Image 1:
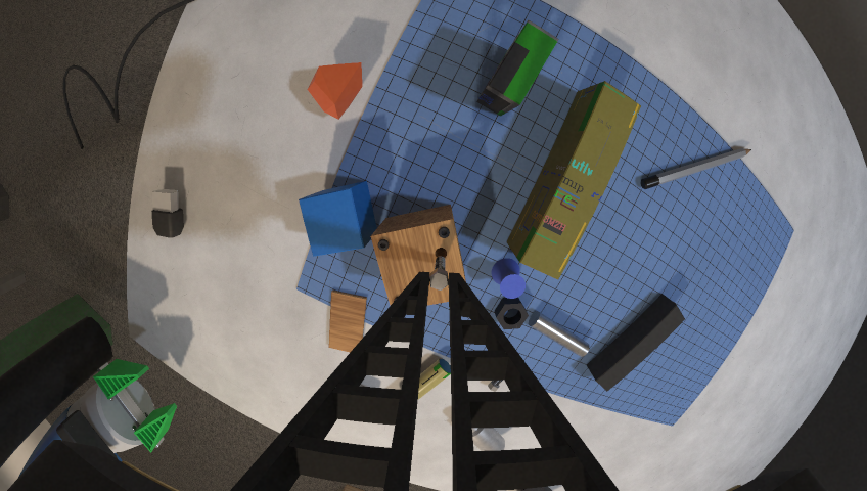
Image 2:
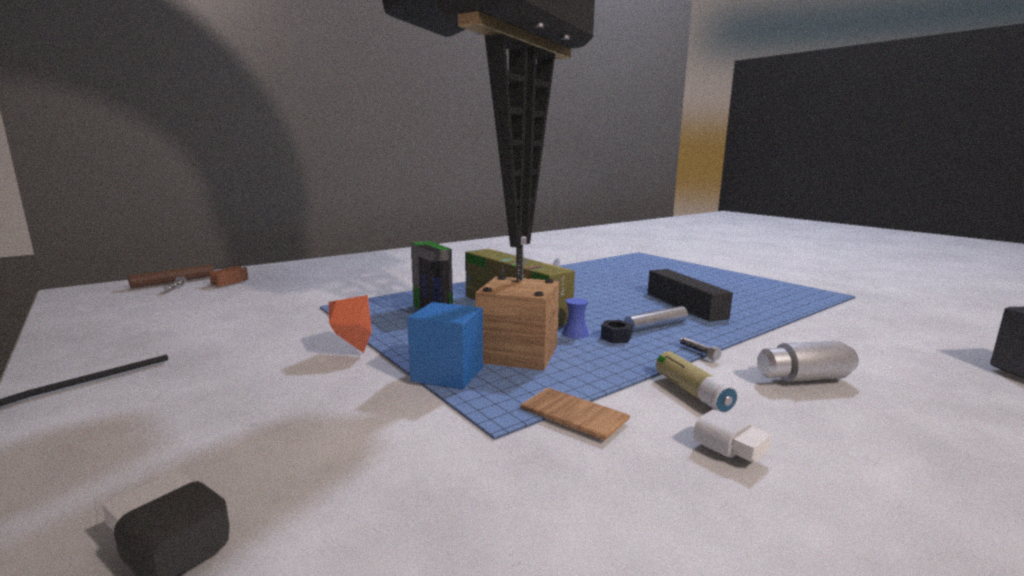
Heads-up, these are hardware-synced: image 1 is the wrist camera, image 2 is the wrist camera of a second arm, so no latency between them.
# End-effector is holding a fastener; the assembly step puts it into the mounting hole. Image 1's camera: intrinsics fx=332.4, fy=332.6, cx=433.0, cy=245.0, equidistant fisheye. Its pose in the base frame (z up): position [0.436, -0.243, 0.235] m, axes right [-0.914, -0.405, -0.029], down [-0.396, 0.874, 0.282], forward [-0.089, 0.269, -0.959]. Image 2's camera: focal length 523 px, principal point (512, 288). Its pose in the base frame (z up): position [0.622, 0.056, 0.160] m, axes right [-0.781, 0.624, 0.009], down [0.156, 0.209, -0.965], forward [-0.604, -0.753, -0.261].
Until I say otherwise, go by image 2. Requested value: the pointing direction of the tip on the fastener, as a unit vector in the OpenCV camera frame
[0.01, 0.96, 0.27]
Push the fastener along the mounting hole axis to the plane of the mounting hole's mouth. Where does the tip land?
(519, 282)
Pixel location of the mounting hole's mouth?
(515, 281)
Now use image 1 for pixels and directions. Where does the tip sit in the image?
(440, 260)
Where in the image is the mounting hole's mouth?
(440, 253)
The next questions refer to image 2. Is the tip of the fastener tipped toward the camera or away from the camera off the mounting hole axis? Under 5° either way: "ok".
ok
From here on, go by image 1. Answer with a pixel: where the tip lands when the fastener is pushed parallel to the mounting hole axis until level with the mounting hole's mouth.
(440, 259)
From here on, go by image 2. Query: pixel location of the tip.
(519, 280)
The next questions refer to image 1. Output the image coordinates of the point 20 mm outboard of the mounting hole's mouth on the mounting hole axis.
(440, 267)
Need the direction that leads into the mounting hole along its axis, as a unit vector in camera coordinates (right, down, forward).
[0.03, -0.28, 0.96]
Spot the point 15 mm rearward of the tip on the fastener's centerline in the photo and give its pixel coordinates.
(439, 270)
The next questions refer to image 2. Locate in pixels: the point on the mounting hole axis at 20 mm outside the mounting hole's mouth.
(515, 250)
